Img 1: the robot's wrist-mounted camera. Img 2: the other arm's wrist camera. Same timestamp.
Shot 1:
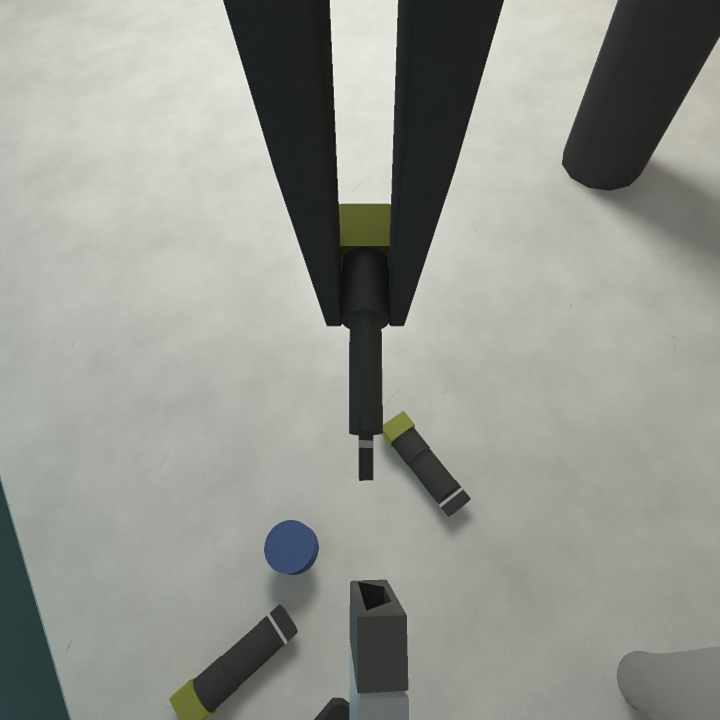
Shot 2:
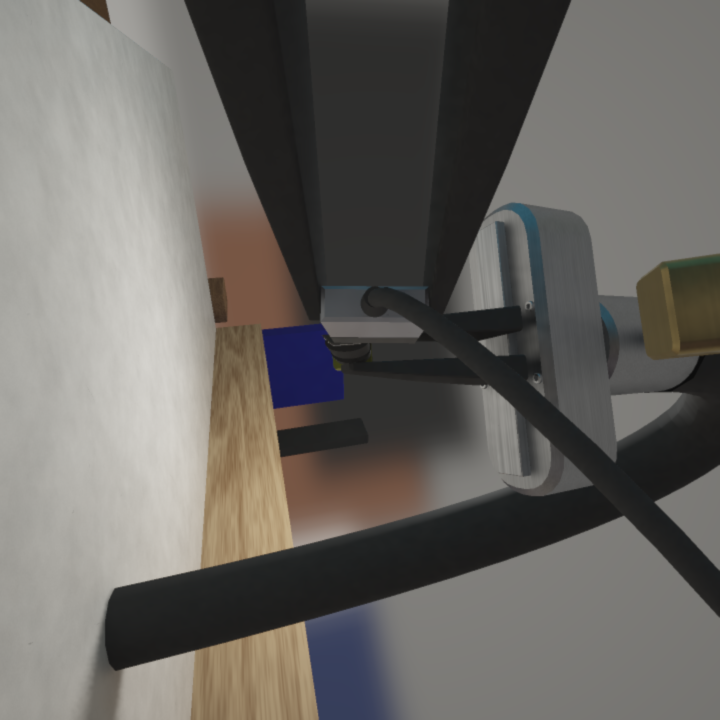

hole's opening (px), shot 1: [374, 594]
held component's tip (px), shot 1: [366, 480]
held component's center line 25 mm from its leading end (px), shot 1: [365, 365]
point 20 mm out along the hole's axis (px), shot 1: [373, 480]
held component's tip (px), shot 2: [345, 337]
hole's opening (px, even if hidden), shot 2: [374, 329]
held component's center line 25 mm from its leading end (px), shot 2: [349, 346]
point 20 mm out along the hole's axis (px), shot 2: [374, 339]
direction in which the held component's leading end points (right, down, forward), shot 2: [0.00, -0.09, -1.00]
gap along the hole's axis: 20 mm
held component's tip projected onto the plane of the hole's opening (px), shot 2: [340, 327]
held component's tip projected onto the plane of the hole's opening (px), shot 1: [366, 581]
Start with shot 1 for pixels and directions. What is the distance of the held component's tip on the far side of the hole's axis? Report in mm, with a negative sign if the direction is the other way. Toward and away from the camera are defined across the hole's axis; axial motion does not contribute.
+10
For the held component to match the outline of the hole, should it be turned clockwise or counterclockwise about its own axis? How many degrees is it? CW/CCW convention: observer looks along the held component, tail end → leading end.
5° counterclockwise
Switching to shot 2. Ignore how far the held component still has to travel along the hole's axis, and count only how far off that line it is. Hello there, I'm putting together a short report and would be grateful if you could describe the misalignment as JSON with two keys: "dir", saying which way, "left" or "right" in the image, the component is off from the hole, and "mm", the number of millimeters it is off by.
{"dir": "left", "mm": 10}
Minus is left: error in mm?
-10 mm
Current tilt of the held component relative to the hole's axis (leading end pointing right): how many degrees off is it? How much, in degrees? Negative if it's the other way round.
0
